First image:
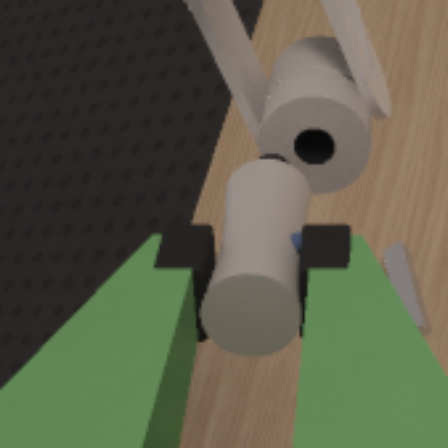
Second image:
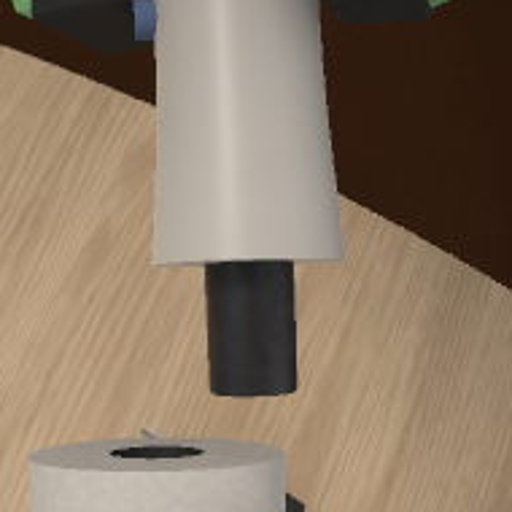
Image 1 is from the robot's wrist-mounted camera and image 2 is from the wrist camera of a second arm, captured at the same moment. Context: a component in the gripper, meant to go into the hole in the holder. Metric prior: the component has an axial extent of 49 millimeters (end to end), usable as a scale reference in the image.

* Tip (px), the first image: [272, 169]
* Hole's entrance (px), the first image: [314, 146]
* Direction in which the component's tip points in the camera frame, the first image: [0.00, -0.50, 0.87]
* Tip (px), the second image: [253, 392]
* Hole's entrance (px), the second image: [156, 452]
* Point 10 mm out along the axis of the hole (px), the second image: [154, 332]
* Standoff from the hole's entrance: 5.0 mm
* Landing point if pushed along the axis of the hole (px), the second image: [253, 452]
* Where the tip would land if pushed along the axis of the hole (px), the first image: [274, 156]
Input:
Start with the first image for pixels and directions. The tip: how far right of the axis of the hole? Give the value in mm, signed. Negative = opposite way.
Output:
-7.3
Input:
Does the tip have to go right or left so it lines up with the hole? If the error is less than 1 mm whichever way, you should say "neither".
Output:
Right
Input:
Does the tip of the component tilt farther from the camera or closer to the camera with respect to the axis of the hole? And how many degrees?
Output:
3 degrees farther
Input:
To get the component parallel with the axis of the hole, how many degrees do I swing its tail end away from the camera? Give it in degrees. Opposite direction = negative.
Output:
3
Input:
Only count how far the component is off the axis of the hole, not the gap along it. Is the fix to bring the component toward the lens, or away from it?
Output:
Toward the lens, 3.4 mm.
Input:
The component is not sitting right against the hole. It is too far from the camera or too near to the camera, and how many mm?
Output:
Too far from the camera, by 3.4 mm.
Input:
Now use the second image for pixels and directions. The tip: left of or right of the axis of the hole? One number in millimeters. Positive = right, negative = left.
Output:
8.0
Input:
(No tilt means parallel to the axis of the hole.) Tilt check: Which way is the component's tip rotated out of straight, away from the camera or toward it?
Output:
The tip is rotated 2° away from the camera.
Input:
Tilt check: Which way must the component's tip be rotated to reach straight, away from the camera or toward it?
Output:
The tip must be rotated 2° toward the camera.
